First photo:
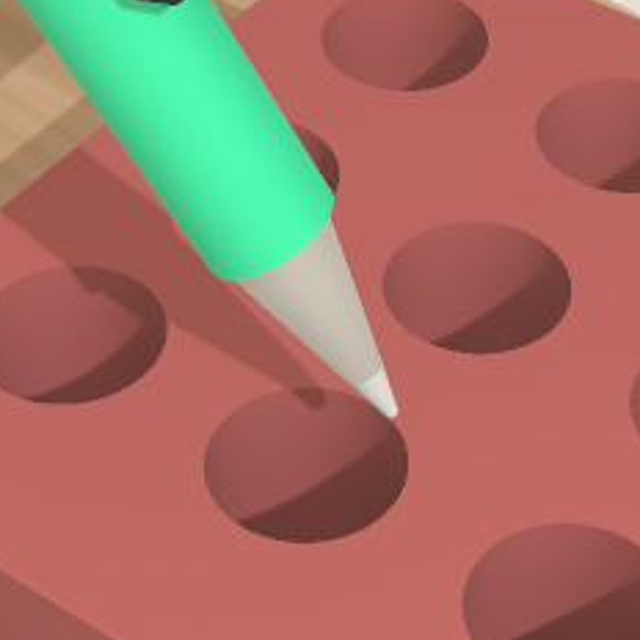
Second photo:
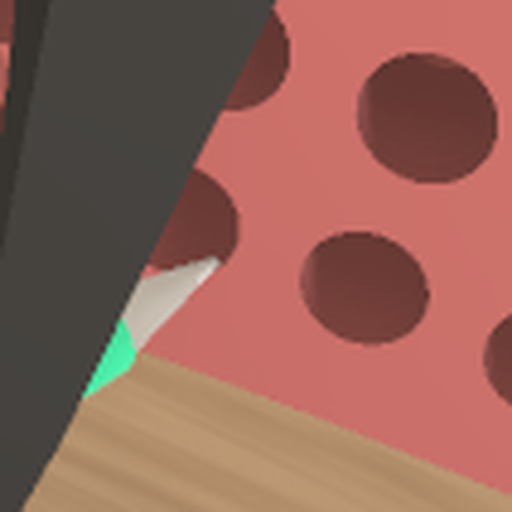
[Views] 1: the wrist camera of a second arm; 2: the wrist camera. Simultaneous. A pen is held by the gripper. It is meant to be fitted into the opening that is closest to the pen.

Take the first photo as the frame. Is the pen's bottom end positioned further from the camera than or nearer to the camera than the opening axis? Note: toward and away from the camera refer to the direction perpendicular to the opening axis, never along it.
Nearer
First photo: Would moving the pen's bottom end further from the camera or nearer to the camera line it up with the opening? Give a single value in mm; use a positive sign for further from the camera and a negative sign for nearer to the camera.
+3
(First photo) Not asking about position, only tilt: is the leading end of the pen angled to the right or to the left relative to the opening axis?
Right
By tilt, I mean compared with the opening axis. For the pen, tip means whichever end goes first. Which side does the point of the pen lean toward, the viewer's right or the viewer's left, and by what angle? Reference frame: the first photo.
The viewer's right, 28°
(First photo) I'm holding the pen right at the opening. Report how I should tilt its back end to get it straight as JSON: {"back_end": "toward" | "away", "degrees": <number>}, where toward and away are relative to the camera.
{"back_end": "toward", "degrees": 9}
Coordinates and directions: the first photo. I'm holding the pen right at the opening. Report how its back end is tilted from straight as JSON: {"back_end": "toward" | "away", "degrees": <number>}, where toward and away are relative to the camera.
{"back_end": "away", "degrees": 9}
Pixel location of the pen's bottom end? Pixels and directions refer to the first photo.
[392, 413]
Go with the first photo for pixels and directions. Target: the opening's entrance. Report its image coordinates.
[306, 462]
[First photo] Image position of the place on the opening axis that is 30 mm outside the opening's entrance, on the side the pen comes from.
[295, 190]
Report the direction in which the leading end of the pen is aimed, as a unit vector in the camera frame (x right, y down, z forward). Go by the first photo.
[0.46, 0.63, 0.63]
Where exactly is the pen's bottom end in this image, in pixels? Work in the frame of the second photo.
[215, 260]
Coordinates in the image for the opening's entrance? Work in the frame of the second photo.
[176, 220]
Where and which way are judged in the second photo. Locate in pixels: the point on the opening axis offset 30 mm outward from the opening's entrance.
[107, 348]
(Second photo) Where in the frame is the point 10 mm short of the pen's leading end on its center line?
[160, 295]
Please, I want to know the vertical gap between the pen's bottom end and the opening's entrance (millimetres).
9
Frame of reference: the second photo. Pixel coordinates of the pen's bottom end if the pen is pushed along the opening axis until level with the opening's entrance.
[232, 225]
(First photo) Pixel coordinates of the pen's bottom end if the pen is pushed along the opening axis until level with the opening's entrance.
[391, 485]
